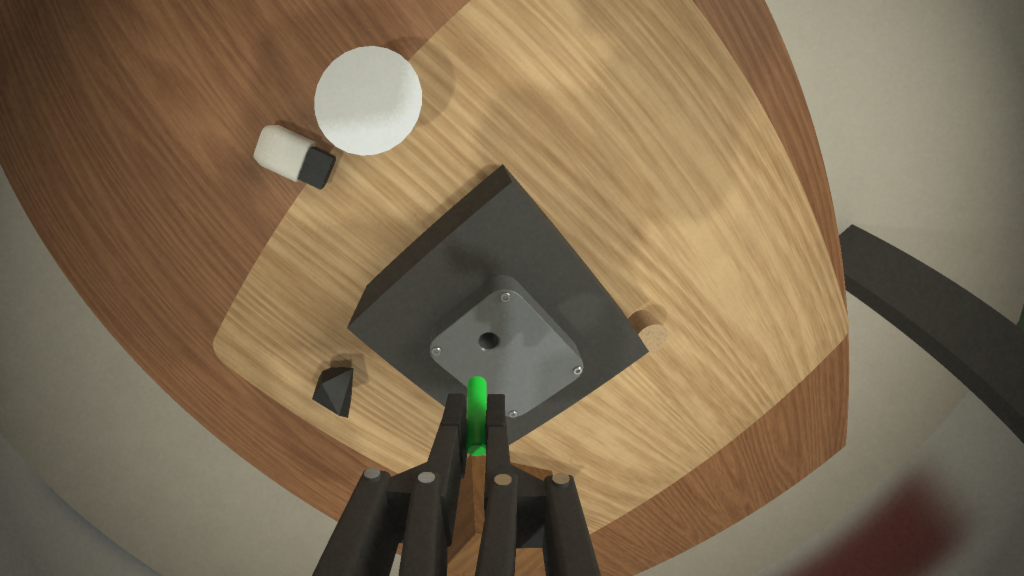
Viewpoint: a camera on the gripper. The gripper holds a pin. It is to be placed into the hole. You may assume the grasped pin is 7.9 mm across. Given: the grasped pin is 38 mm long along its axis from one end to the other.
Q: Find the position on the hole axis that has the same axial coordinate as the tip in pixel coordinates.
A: (492, 381)
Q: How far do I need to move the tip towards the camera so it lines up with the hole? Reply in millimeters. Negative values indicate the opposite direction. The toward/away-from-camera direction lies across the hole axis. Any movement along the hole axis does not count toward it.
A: -0.6
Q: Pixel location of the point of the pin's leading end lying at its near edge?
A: (476, 376)
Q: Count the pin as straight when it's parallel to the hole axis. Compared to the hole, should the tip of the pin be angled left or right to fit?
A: Left.
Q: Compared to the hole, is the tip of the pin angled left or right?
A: Right.
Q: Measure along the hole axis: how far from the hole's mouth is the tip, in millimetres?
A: 30.7 mm
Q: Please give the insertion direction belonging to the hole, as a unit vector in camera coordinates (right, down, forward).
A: [-0.11, -0.45, 0.89]
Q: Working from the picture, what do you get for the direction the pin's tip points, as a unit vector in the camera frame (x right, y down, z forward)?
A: [-0.07, -0.48, 0.87]
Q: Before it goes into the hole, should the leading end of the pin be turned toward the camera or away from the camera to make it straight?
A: away
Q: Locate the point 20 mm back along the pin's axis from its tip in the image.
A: (476, 415)
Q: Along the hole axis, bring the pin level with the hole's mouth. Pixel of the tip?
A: (475, 341)
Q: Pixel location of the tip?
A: (477, 381)
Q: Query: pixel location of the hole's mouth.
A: (488, 341)
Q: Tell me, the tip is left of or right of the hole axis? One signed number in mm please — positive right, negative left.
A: -6.7
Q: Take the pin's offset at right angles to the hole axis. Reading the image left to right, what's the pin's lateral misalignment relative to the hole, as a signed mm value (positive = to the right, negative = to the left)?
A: -6.7 mm
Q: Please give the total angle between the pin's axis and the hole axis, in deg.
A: 3.1
